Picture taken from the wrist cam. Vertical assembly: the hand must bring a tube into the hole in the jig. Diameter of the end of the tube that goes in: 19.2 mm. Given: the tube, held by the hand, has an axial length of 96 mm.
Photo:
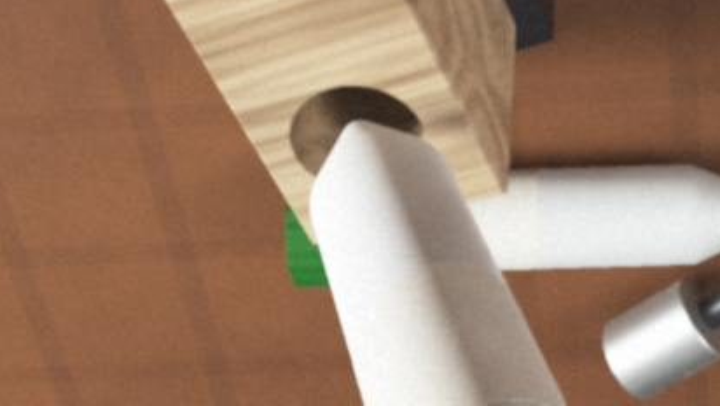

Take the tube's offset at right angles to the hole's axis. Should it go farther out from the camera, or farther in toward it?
Farther out from the camera, 4 mm.
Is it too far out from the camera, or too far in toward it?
Too far in toward the camera, 4 mm.
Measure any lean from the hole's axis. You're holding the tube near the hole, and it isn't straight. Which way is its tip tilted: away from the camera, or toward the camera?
away
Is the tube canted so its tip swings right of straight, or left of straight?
Left
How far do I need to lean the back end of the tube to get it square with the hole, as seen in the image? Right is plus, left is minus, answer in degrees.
-15.6°
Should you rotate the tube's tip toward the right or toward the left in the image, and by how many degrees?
Toward the right, 15.6°
